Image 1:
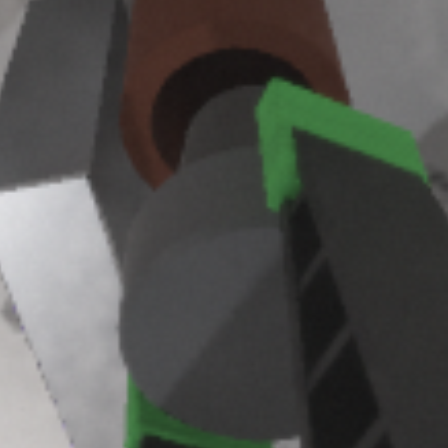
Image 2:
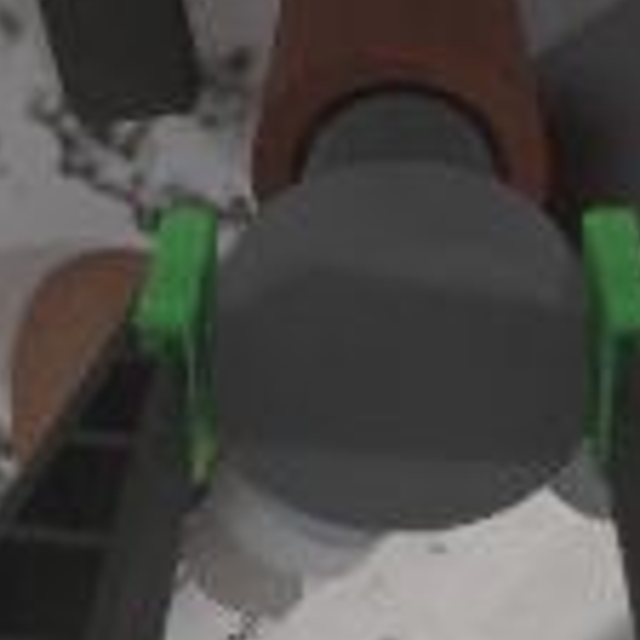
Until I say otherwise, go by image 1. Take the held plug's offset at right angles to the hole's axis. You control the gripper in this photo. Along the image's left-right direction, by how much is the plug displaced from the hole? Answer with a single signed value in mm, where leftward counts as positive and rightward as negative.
-2.5 mm
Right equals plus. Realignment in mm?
-2.5 mm
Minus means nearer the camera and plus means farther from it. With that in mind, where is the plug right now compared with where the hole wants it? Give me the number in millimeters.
+1.6 mm
